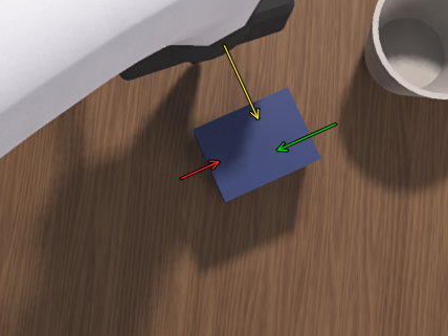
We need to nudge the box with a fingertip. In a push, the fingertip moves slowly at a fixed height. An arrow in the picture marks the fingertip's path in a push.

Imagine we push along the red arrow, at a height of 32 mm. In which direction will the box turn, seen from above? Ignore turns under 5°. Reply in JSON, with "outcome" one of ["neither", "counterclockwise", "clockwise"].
{"outcome": "neither"}

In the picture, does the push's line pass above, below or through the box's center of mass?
Through it

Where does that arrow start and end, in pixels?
From (181, 178) to (218, 161)
